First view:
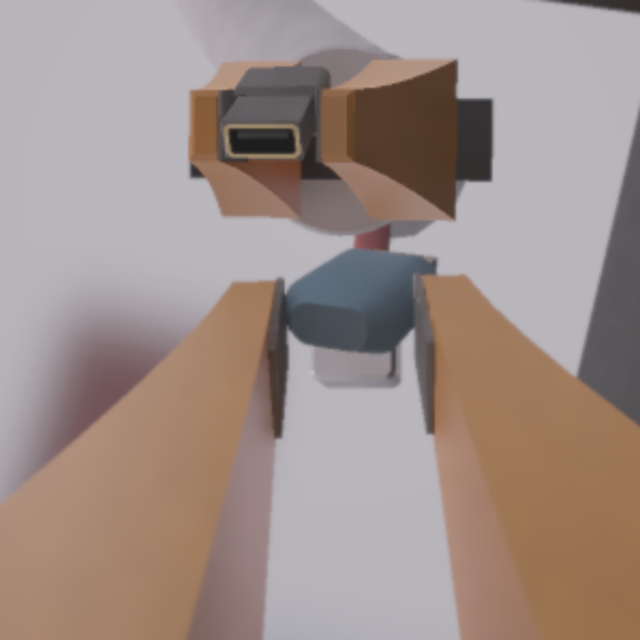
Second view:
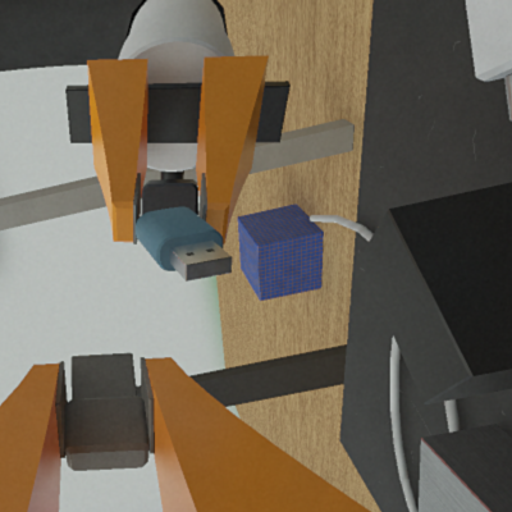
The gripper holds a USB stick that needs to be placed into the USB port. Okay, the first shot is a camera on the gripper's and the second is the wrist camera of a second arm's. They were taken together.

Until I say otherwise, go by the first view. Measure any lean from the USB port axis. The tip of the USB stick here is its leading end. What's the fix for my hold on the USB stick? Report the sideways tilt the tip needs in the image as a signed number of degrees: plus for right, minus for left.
-16°

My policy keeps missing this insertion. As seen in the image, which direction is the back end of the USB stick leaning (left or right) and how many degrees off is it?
Left, 16 degrees

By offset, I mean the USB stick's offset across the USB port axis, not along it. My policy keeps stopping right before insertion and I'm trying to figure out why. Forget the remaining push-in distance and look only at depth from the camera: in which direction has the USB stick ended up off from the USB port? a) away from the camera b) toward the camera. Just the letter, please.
a

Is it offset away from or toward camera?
Away

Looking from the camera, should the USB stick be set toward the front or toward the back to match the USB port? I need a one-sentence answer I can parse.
It should be set toward the front.

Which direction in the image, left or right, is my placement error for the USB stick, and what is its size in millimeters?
Right, 32 mm

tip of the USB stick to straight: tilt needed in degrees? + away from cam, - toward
-15°

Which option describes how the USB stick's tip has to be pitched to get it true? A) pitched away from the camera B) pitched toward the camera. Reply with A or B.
B

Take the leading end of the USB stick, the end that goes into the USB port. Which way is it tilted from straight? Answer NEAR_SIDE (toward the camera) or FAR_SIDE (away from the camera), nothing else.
FAR_SIDE

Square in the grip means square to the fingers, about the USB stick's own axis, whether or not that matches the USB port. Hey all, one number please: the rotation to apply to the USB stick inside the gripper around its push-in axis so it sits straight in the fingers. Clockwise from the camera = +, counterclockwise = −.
-4°

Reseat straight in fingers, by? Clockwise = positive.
-4°
